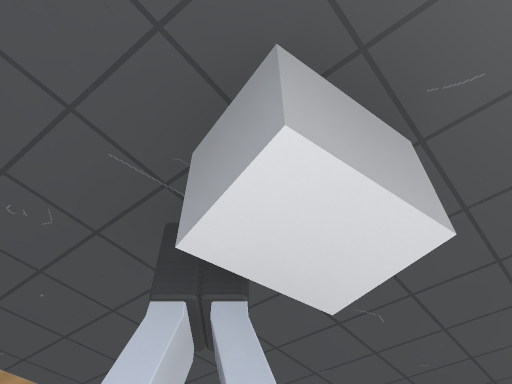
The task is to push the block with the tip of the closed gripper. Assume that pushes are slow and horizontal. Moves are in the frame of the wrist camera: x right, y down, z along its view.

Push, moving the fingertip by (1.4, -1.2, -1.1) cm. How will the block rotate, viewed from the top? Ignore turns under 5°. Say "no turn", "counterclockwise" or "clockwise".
no turn
